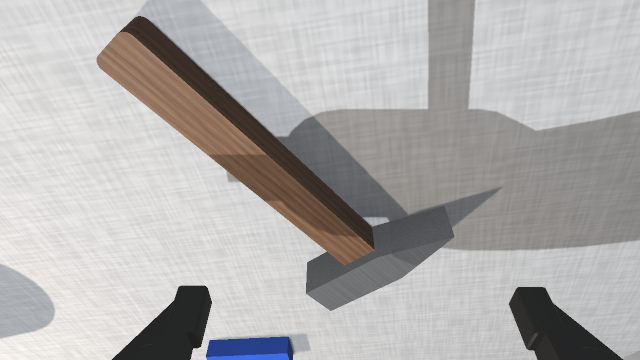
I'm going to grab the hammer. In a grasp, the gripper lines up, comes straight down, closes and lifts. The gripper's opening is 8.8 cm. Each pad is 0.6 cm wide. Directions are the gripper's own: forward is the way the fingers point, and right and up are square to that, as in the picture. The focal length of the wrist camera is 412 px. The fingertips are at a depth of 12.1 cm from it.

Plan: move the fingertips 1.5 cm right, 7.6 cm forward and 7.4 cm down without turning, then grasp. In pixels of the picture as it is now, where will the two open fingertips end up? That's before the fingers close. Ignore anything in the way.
[291, 257] and [452, 257]

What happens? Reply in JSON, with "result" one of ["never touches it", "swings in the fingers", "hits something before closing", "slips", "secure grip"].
{"result": "secure grip"}
